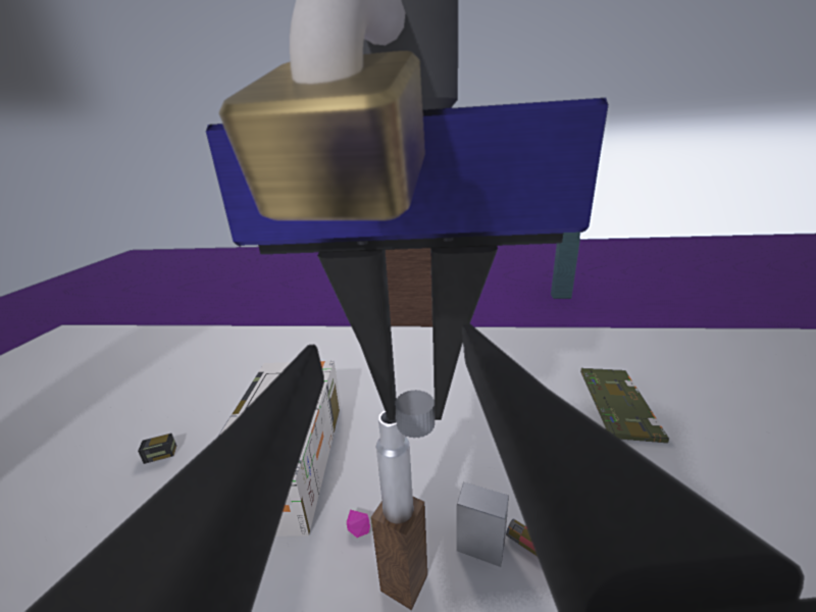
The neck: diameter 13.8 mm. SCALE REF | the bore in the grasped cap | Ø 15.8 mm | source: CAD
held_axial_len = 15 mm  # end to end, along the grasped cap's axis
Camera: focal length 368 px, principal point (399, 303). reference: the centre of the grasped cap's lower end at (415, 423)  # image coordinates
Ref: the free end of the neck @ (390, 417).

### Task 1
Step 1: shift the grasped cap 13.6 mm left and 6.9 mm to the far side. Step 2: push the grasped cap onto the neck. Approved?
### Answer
Yes. It's already straight, so go ahead.
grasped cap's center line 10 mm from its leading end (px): (415, 409)
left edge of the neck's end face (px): (378, 418)
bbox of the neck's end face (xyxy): [378, 408, 402, 425]
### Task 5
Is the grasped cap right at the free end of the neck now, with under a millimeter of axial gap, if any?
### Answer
yes
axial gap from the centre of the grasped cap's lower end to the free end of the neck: 0.2 mm
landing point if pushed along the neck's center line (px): (415, 424)
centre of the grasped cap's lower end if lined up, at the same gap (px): (390, 416)
